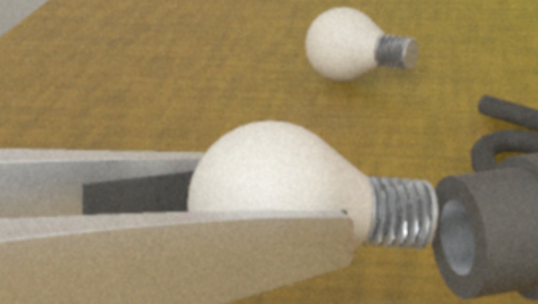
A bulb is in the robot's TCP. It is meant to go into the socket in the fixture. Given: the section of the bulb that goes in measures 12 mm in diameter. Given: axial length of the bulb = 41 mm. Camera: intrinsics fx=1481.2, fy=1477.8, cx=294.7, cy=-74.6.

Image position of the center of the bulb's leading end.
x=425, y=214
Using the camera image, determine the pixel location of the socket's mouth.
x=457, y=237
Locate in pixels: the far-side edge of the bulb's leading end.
x=412, y=217
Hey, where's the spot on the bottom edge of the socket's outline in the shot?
x=463, y=274
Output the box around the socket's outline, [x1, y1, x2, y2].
[440, 200, 475, 274]
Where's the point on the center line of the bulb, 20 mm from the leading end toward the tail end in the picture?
x=314, y=206
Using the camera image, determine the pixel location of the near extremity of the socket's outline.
x=474, y=235
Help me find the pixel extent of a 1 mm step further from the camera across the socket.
2.7
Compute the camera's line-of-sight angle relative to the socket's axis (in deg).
63
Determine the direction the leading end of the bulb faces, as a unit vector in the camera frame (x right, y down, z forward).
[0.95, 0.12, 0.29]
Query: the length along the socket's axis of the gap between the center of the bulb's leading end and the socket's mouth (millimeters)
5
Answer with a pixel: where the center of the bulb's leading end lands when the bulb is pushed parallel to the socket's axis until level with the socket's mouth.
x=450, y=211
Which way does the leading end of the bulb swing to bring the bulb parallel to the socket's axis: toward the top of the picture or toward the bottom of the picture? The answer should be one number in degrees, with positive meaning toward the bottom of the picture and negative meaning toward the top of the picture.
-11
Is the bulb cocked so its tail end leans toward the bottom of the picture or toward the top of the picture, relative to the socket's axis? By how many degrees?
11° up
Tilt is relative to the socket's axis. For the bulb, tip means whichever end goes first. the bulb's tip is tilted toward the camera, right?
yes
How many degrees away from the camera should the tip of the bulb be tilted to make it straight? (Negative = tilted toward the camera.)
2°
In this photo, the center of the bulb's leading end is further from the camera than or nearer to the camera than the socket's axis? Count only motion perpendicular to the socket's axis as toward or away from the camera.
further
